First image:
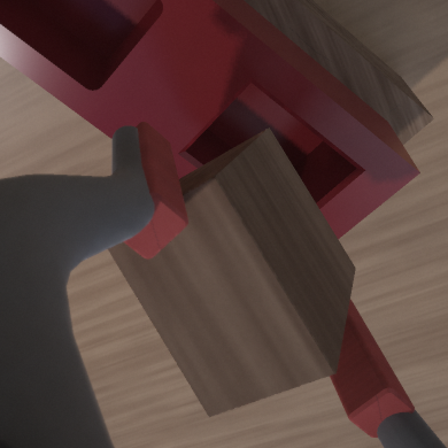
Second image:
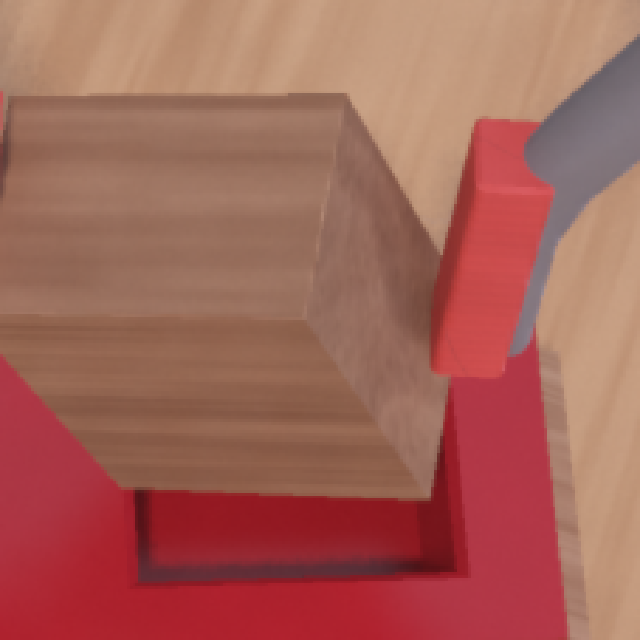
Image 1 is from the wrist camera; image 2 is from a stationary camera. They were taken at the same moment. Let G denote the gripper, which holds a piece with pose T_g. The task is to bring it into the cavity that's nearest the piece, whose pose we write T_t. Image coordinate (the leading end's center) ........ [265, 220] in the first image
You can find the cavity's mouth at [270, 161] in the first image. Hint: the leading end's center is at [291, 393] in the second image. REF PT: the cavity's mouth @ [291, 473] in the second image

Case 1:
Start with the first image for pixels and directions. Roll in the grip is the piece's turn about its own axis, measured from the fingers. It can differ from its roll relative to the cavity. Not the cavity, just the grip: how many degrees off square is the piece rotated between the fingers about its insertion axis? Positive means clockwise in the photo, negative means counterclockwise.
9°

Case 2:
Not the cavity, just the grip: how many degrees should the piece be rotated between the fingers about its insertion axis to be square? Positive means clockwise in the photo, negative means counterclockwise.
-9°

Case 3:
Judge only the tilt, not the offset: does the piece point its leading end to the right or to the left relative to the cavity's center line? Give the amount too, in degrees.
13° right

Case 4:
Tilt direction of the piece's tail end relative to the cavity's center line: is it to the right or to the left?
left

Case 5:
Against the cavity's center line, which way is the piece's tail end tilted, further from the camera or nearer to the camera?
nearer

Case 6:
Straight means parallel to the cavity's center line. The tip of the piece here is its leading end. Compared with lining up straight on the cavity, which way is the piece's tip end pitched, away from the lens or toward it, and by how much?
Away from the lens, 18°

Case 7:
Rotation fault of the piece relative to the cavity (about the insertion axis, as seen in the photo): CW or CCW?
CW

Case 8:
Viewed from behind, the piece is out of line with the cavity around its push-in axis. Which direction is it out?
Clockwise
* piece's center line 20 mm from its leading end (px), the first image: [243, 253]
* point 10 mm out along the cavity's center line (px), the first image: [275, 182]
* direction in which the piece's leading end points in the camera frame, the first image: [0.41, -0.22, 0.89]
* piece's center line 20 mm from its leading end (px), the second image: [228, 307]
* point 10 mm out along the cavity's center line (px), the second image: [299, 432]
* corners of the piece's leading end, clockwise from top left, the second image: [159, 290], [464, 295], [430, 501], [121, 488]
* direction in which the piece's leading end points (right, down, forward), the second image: [0.33, 0.33, 0.88]
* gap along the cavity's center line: 24.8 mm
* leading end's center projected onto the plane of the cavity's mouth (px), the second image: [272, 498]
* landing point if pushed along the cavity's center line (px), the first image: [255, 164]

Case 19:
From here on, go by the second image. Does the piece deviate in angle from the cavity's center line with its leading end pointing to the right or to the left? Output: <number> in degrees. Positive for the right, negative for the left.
22
